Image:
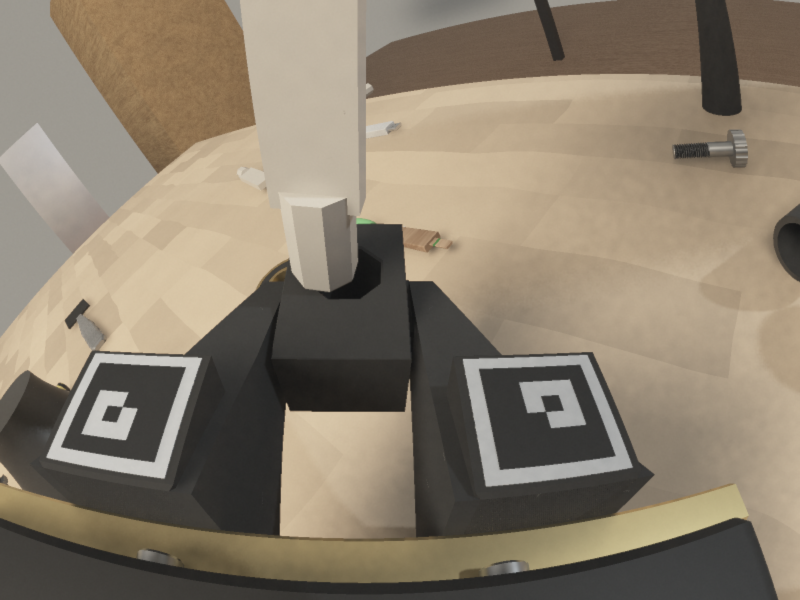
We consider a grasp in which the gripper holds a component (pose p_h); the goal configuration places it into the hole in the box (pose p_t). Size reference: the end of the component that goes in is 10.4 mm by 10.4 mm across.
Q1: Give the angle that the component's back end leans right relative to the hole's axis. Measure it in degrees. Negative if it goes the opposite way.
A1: 0
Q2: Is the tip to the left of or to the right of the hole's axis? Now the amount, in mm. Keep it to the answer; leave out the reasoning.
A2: 3.4 mm left
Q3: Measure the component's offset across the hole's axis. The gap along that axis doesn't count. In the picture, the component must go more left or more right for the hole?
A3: More right
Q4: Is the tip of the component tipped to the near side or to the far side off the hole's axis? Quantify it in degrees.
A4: 0 deg
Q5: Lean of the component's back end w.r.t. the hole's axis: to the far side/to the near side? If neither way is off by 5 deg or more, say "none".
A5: none
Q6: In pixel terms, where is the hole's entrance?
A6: (345,271)
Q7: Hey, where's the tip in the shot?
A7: (325,269)
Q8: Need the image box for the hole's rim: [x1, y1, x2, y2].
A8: [310, 247, 381, 297]
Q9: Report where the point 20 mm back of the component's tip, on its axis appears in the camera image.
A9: (314,166)
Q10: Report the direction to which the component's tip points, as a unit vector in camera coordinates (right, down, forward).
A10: [-0.03, 0.65, 0.76]
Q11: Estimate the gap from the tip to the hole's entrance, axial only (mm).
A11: 0.7
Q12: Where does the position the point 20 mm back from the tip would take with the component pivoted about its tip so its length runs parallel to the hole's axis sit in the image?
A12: (314,166)
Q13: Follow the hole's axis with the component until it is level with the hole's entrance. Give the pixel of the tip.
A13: (325,272)
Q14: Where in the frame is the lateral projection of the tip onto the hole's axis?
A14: (345,268)
